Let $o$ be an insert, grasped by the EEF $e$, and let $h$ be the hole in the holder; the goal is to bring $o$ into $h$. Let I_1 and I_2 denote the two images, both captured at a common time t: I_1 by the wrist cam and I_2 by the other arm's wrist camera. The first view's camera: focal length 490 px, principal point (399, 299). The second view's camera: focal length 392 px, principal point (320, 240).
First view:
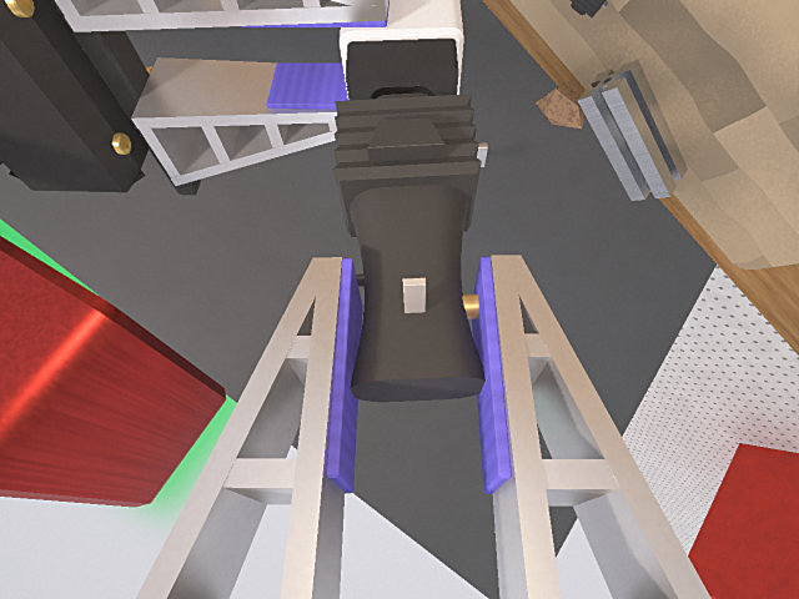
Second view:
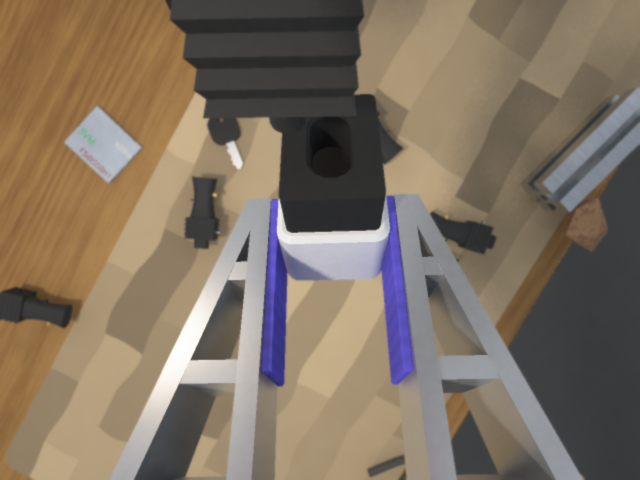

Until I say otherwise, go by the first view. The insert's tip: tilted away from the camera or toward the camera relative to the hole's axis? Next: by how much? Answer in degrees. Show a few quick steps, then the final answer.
If it were straight, the insert would be seen about 41° from end-on
It's seen about 42° from end-on
Its rear end leans 42 - 41 = 1° away from the camera, so its tip points toward the camera
Answer: toward, 1°
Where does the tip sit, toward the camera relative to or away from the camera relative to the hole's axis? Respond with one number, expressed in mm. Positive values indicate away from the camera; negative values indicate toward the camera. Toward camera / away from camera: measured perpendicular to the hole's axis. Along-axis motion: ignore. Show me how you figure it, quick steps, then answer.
The first view: tip at (402, 104), hole at (402, 102)
The second view: tip at (289, 106), hole at (330, 142)
Let g be the gap along the axis, d the offset away from the first view's camera, and s the offset to the right in the first view
s ≈ 0.0 mm
In the first view it looks 0.3 mm out along the axis: 0.65 g + 0.76 d = 0.3
In the second view it looks -5.5 mm across the axis (right is positive): 1.0 d + 0.02 s = -5.5
Solving: g = 6.9 mm, d = -5.5 mm
Answer: -5.5
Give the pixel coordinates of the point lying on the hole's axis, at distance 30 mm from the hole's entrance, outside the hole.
(403, 226)
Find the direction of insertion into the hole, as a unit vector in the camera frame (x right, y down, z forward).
[0.00, -0.89, 0.47]
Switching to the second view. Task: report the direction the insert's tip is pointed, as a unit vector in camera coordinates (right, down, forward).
[0.01, 0.53, 0.85]
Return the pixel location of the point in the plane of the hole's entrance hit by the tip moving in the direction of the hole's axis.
(294, 143)
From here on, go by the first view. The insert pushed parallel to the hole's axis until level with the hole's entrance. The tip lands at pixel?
(402, 78)
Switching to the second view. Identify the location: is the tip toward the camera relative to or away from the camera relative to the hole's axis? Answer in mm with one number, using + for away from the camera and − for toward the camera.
0.5
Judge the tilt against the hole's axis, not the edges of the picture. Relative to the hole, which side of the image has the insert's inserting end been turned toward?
Left
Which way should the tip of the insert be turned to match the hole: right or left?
Right
